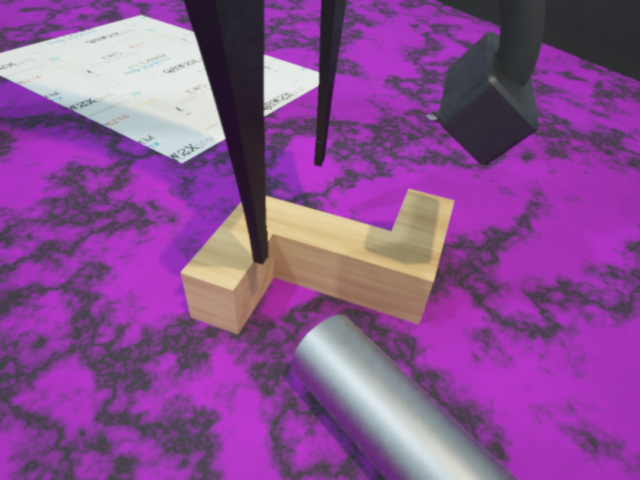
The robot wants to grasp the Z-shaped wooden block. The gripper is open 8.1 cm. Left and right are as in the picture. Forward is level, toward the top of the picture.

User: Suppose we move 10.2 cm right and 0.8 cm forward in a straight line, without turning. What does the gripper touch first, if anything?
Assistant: Nothing
